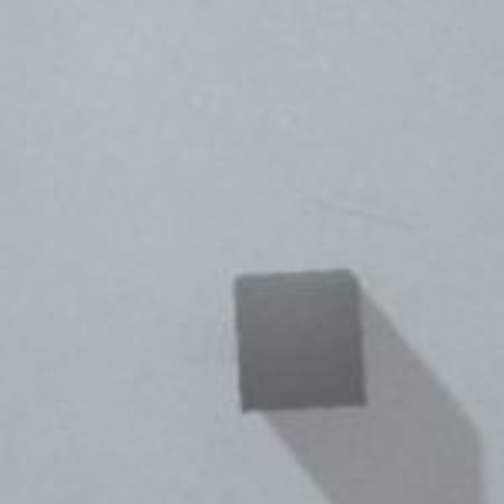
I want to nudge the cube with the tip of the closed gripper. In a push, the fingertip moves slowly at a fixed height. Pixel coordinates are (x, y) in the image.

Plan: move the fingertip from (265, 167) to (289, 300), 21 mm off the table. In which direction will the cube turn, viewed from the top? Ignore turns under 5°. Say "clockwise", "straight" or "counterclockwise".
straight

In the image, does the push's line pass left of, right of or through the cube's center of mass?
Through it

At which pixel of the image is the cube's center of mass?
(297, 336)
